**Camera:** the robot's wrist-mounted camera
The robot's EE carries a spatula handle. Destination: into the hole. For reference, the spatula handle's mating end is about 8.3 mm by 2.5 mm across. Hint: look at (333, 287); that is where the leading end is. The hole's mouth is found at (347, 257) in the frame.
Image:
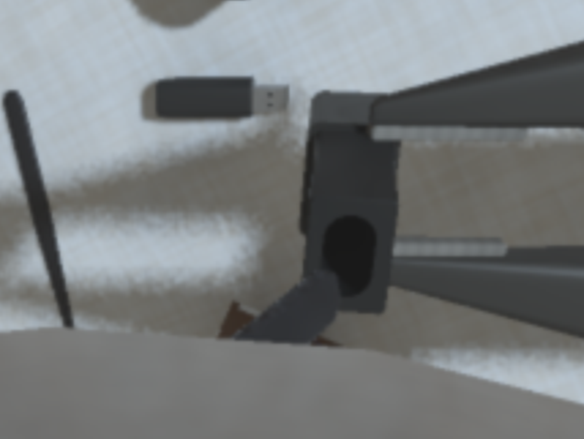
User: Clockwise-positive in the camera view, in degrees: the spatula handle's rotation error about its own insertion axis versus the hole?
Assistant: -18°
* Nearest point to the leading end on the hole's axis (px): (347, 303)
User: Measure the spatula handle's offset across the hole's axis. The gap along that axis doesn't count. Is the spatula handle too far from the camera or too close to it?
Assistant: Too close to the camera, by 2.6 mm.
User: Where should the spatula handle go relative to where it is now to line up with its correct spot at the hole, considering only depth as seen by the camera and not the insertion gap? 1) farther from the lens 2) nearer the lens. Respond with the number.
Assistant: 1
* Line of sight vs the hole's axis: 22 degrees
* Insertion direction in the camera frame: [0.22, -0.47, 0.86]
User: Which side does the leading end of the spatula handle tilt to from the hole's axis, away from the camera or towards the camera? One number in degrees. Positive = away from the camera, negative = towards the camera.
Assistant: +3
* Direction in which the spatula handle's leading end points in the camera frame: [0.56, -0.39, 0.73]
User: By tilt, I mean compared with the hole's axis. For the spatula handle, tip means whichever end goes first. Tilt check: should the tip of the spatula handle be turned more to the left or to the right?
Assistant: left
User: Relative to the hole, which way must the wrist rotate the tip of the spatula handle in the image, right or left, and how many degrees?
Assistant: Left, 21 degrees
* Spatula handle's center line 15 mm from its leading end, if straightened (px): (332, 331)
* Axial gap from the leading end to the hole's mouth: 18.2 mm
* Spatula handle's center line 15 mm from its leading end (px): (291, 323)
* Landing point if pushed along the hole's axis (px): (335, 241)
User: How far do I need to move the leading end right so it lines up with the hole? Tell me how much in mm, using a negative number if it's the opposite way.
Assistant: +1.9
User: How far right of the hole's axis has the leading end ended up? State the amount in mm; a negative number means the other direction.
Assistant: -1.9
